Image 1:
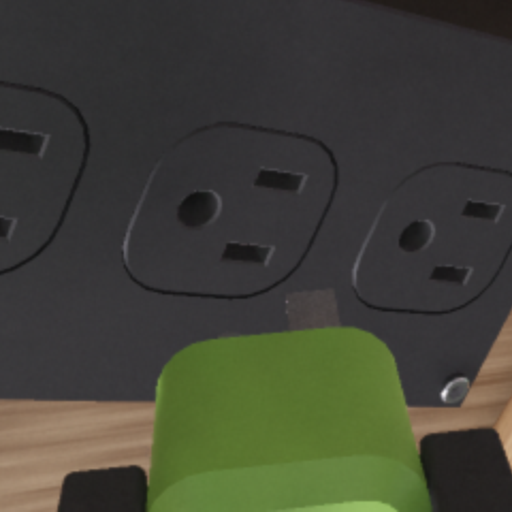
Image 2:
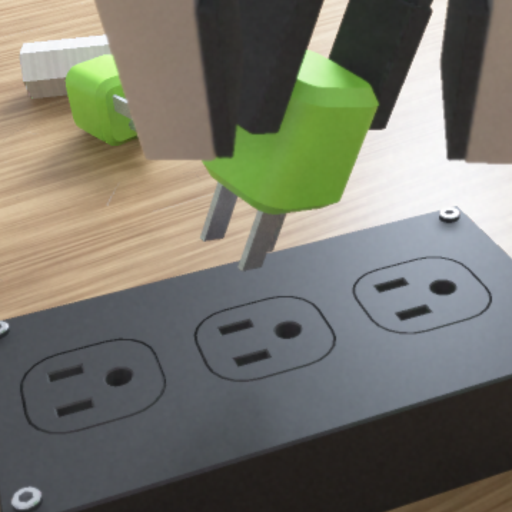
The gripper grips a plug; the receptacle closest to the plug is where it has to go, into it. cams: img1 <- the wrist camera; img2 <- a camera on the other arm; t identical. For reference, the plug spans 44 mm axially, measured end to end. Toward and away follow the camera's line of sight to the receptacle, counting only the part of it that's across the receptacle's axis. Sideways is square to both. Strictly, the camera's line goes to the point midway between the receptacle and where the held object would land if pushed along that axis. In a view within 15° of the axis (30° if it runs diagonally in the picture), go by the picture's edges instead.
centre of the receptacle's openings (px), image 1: (234, 214)
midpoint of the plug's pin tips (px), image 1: (274, 341)
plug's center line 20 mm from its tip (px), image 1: (282, 437)
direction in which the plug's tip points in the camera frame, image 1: [-0.09, -0.27, 0.96]
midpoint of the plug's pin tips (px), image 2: (245, 251)
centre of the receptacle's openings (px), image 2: (264, 336)
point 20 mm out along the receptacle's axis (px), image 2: (256, 265)
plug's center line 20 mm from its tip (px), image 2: (273, 172)
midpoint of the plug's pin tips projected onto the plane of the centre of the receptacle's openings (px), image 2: (254, 321)
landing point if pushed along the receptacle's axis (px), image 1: (219, 253)
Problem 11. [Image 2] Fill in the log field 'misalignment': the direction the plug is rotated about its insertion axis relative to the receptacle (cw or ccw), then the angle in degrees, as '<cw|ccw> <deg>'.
ccw 26
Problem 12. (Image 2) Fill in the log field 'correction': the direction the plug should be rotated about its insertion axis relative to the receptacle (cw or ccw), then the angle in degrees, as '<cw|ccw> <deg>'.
cw 26
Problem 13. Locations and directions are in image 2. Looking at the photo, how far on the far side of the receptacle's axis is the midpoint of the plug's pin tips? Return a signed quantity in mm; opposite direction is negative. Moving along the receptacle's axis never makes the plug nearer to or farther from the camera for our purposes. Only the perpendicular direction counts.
6
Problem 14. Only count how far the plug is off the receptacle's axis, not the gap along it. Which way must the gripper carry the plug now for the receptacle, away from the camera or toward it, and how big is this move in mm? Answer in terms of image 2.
Toward the camera, 6 mm.
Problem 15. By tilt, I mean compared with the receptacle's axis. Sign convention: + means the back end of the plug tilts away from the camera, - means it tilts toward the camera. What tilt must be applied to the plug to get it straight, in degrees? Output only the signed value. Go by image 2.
-5
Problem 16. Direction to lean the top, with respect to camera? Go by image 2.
Toward the camera.
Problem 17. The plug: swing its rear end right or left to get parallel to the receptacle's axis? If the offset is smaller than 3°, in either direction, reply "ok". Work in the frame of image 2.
left
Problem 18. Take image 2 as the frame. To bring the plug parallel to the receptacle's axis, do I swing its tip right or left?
right
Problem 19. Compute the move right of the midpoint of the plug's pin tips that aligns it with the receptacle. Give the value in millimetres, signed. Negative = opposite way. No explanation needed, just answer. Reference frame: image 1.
5
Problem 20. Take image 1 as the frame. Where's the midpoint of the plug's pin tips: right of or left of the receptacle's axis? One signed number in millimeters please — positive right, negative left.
-5
